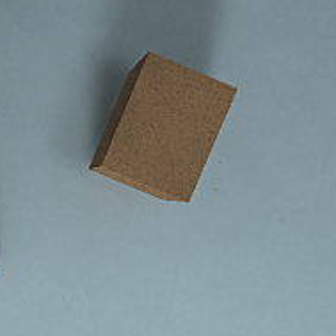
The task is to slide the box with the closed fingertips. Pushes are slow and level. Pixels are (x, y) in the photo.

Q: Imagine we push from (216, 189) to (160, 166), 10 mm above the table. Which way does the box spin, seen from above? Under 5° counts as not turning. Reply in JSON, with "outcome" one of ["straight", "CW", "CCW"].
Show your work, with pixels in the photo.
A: In the photo, it goes mostly left.
The center of mass is at (156, 132). Projected to the push's height, it's at (150, 134).
The push's line passes below the center of mass.
Pushing left, below the center of mass, turns it clockwise.
Answer: {"outcome": "CW"}
